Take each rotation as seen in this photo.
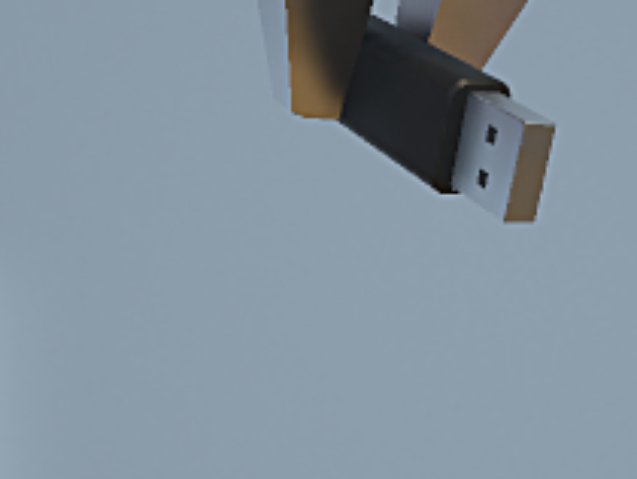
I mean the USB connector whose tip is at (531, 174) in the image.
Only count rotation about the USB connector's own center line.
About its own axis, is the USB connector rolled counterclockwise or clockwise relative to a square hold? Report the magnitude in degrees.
counterclockwise, 3.8 deg
